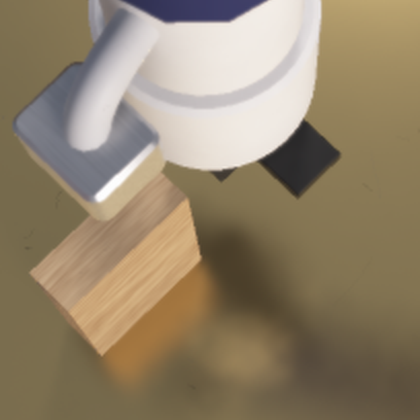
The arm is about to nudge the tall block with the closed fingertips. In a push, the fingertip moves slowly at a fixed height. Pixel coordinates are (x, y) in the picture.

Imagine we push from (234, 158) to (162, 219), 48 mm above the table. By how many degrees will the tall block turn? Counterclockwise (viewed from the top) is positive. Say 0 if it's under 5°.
0
